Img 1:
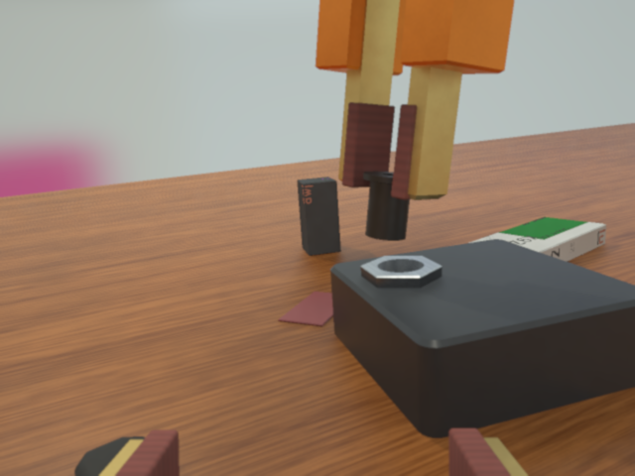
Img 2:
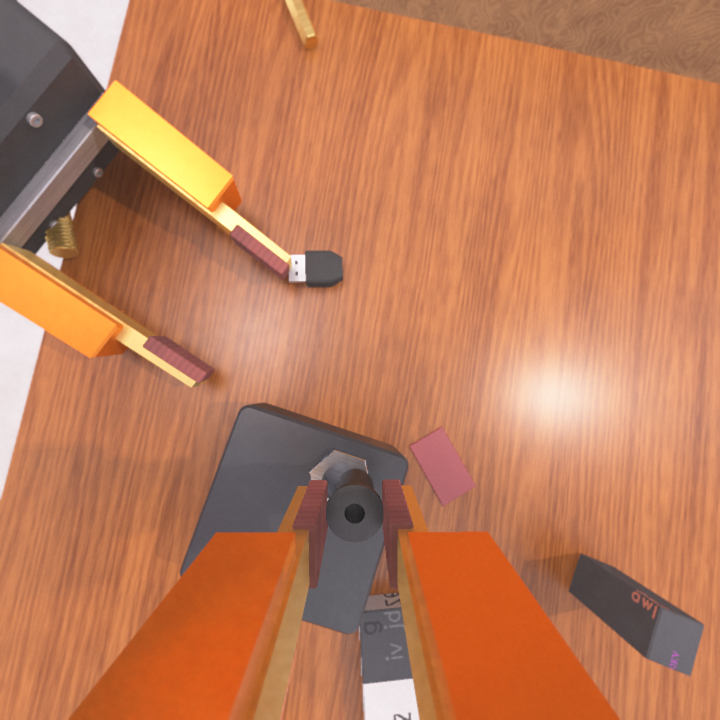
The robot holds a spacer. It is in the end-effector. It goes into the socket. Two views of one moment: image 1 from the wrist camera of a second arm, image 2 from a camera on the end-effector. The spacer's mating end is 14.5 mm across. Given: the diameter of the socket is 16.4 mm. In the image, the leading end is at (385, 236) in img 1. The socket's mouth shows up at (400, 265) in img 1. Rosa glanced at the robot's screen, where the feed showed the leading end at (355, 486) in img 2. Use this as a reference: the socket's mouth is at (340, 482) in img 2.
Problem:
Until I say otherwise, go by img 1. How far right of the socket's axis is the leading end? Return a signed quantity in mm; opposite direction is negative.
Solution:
-5.0
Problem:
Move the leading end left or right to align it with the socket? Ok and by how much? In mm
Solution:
5.0 mm right
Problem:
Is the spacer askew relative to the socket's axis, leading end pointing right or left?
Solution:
Left
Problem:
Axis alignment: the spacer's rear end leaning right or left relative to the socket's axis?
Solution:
Right
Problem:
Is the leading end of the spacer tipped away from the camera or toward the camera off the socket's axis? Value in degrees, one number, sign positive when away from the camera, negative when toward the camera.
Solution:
-2
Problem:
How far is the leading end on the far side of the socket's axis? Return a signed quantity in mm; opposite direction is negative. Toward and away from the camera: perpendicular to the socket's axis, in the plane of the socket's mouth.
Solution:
3.5
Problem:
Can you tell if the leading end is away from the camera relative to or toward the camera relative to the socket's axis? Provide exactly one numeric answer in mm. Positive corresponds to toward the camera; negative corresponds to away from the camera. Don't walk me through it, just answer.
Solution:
-3.5
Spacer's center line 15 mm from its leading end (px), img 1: (389, 194)
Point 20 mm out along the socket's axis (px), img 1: (398, 210)
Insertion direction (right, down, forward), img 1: [0.07, 0.97, 0.24]
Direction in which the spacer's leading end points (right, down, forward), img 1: [-0.07, 0.97, 0.22]
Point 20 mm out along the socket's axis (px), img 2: (340, 498)
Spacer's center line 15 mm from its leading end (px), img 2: (355, 503)
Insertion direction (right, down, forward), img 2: [-0.06, 0.09, 0.99]
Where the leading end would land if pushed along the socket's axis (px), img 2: (354, 479)
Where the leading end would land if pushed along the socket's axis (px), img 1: (386, 262)
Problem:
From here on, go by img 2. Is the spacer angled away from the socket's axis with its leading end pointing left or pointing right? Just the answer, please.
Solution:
Right
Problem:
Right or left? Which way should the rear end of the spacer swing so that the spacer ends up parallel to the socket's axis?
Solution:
Right
